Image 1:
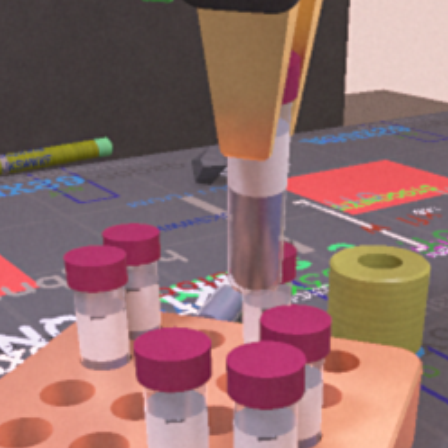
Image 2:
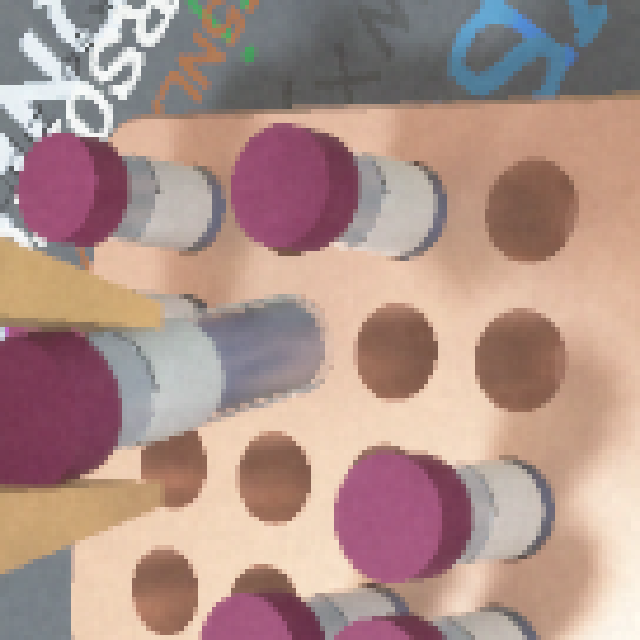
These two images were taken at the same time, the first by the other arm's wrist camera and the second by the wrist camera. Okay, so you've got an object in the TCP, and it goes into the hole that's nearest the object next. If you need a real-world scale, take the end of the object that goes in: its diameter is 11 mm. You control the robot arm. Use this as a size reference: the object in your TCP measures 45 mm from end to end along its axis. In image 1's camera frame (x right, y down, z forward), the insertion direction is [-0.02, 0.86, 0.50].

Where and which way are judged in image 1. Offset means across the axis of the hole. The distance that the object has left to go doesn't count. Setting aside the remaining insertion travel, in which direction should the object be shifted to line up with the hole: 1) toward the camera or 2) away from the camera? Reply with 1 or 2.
2

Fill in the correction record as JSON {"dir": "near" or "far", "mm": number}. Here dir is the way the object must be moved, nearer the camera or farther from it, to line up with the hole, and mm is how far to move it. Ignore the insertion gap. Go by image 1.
{"dir": "far", "mm": 0.9}

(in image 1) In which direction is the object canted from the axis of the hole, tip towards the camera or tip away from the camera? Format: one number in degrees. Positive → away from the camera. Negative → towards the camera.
+11

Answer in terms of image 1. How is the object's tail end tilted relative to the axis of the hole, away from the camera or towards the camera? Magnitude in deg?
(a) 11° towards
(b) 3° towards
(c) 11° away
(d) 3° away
a
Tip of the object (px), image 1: (254, 282)
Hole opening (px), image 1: (242, 382)
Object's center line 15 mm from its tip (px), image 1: (256, 216)
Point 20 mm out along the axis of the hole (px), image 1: (241, 298)
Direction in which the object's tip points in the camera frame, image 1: [-0.05, 0.75, 0.66]
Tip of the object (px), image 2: (294, 343)
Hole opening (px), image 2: (395, 352)
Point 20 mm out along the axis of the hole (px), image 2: (295, 344)
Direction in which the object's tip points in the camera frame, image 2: [0.55, -0.16, 0.82]
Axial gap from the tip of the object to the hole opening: 24.0 mm
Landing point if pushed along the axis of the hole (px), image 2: (414, 352)
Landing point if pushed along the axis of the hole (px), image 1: (254, 384)
